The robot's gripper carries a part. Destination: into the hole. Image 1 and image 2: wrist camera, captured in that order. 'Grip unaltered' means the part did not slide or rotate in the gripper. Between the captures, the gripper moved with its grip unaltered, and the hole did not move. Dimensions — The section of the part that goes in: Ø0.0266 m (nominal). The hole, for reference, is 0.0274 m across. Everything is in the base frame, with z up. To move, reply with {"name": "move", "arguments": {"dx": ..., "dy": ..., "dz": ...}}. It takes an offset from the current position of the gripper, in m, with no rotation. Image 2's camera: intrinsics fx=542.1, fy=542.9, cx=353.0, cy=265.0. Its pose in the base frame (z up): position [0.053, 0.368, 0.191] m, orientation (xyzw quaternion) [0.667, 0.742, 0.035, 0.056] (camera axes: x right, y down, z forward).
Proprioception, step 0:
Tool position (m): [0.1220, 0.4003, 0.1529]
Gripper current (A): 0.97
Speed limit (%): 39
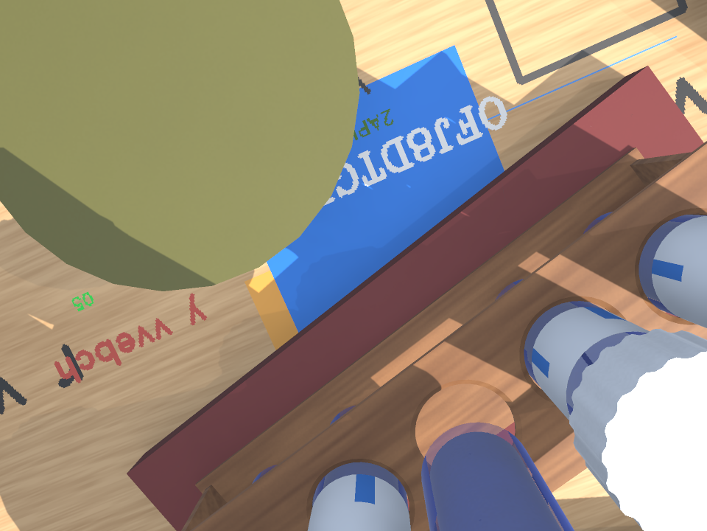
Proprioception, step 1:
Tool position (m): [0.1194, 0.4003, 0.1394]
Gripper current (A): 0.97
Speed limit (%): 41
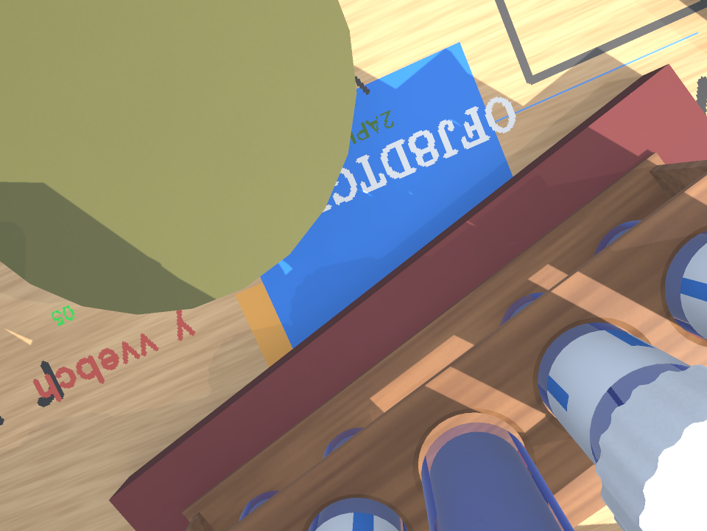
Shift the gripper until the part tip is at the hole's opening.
{"name": "move", "arguments": {"dx": -0.0002, "dy": 0.0000, "dz": -0.0024}}
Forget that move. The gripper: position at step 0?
[0.1220, 0.4003, 0.1529]
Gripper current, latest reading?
0.97 A
